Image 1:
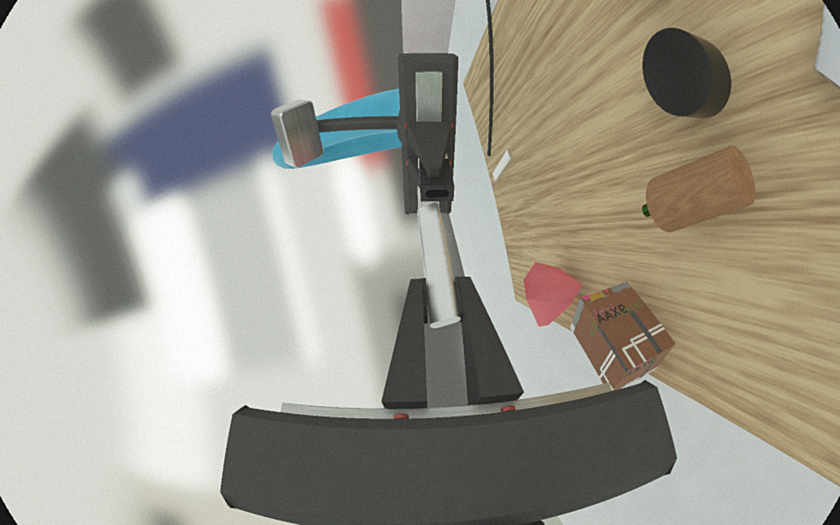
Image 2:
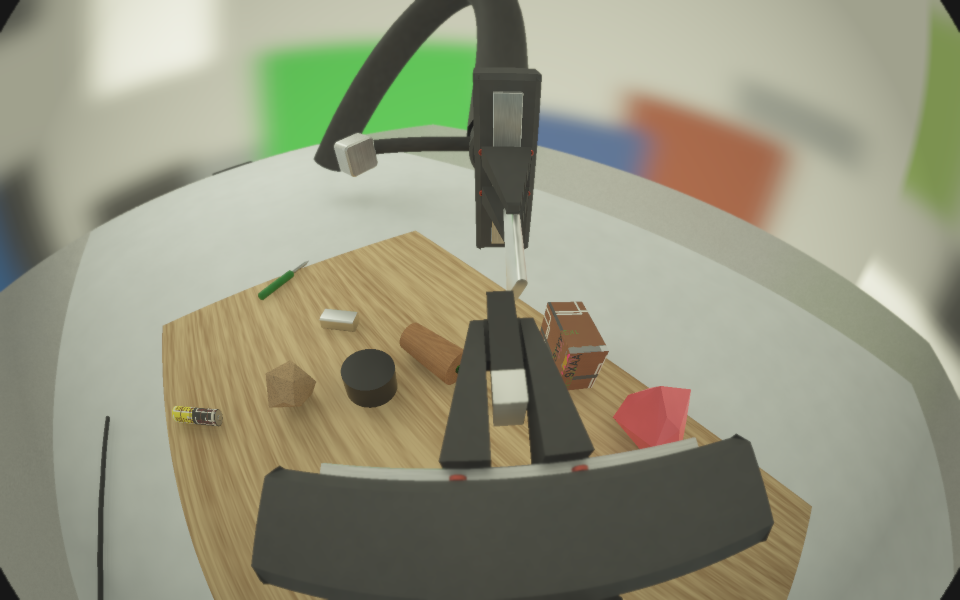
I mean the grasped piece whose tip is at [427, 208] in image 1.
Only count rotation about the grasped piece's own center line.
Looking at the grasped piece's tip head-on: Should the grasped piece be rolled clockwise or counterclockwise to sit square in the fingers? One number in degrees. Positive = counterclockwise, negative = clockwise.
23

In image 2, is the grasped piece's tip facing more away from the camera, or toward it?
toward

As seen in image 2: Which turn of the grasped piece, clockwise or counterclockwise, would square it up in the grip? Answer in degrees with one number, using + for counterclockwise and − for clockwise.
23
